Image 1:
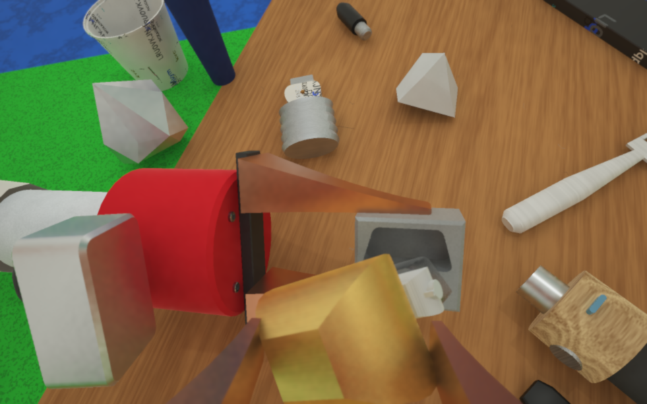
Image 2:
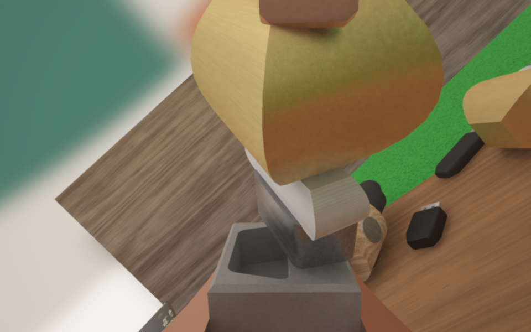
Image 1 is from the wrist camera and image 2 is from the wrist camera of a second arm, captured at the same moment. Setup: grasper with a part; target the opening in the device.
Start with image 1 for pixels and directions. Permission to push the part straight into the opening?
Not yet. Swing the part's rear end 21.9 deg right, pivoting on its leading end. Twist it 26.0 deg clockwise, as seen from its rear end. Move the part 12 mm toward the camera. Then push it straight in.
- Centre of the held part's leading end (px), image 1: [405, 282]
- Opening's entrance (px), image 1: [406, 249]
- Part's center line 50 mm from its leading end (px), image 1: [338, 336]
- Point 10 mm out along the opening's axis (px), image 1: [406, 257]
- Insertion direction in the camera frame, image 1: [0.22, -0.20, 0.95]
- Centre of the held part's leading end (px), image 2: [298, 230]
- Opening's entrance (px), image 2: [260, 247]
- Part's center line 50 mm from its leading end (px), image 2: [295, 70]
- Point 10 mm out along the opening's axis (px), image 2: [259, 218]
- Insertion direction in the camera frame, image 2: [0.03, 0.98, 0.21]
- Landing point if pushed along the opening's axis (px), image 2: [298, 247]
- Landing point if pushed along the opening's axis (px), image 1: [405, 276]

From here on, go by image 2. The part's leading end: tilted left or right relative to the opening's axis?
Right

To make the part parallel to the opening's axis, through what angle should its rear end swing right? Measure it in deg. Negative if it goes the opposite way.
1.5
